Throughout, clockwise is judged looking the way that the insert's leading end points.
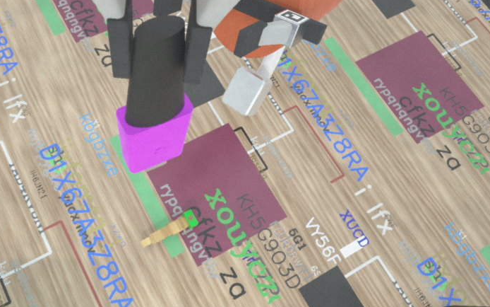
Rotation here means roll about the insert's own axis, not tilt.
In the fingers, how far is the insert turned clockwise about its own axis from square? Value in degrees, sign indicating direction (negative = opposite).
-28.6
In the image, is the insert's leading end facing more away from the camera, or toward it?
away
